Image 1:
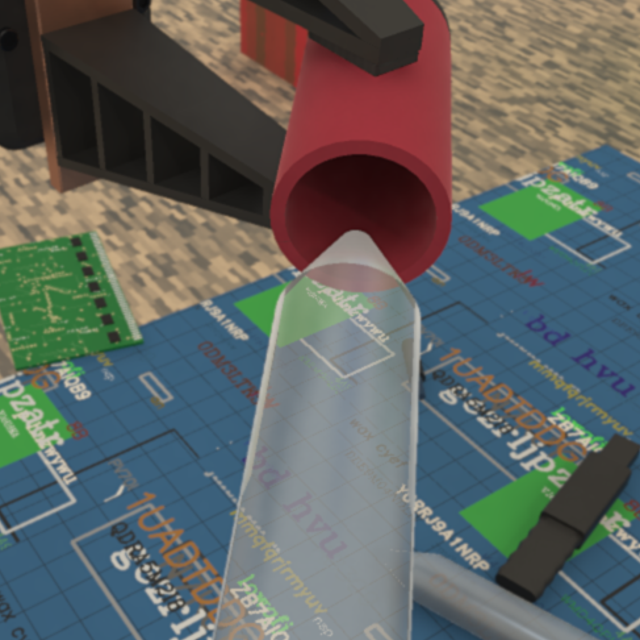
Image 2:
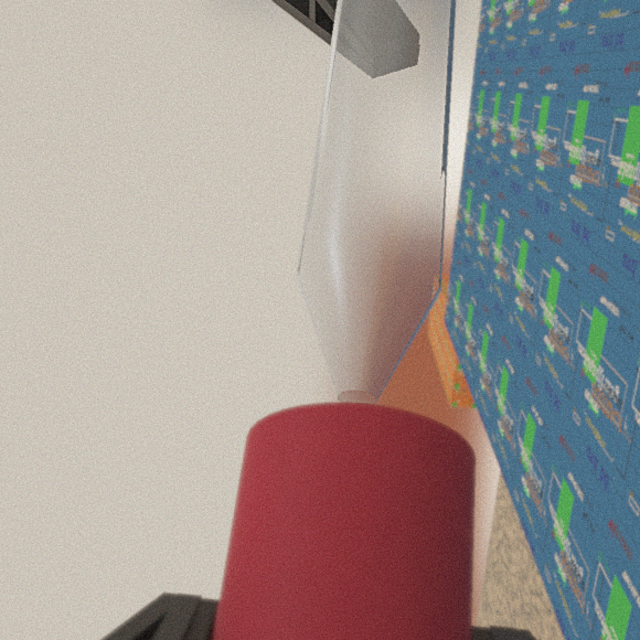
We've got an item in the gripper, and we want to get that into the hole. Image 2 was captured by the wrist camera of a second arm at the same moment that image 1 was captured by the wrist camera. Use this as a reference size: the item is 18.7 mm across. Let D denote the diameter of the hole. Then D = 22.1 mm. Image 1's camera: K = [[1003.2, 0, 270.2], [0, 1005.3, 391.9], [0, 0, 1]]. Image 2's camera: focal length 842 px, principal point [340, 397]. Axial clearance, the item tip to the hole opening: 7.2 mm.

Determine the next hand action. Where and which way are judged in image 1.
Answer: It's lined up and straight, so guide it straight in.
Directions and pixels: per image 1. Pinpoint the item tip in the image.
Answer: [355, 244]
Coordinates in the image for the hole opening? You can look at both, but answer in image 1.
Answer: [359, 221]
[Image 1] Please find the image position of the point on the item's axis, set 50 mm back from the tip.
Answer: [324, 526]
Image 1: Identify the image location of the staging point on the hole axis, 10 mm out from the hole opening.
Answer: [355, 262]
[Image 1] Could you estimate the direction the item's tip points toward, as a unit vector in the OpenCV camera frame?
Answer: [0.13, -0.69, 0.71]
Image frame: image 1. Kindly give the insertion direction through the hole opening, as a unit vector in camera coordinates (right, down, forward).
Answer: [0.12, -0.69, 0.71]
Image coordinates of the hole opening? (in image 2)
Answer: [359, 455]
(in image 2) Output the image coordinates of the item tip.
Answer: [356, 399]
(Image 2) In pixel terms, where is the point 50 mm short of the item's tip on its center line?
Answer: [387, 98]
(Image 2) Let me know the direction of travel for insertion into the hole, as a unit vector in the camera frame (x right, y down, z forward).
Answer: [-0.10, 0.88, -0.46]
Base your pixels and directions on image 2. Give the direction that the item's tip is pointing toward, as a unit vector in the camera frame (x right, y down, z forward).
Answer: [-0.10, 0.88, -0.46]
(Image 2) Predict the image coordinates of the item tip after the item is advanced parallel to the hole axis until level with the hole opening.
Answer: [351, 454]
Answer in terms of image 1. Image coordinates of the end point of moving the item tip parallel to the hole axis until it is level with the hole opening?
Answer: [359, 215]
